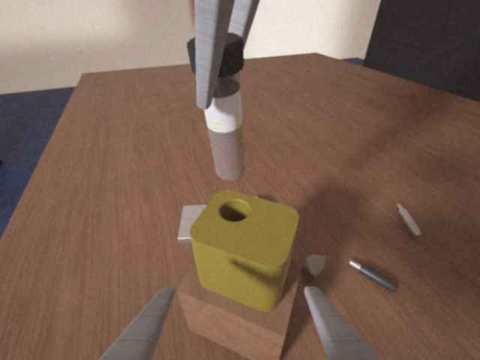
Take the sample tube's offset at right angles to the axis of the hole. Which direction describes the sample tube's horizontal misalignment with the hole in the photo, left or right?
Left
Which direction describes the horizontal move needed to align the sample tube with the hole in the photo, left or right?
Right
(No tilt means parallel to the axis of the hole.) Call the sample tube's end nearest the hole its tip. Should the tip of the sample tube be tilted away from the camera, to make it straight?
No
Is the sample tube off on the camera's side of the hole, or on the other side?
the other side
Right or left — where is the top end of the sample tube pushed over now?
It is pushed over to the left.
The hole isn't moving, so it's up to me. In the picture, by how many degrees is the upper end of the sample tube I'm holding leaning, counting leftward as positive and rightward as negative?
3.5°
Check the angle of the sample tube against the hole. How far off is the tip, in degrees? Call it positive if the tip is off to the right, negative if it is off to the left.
+3.5°
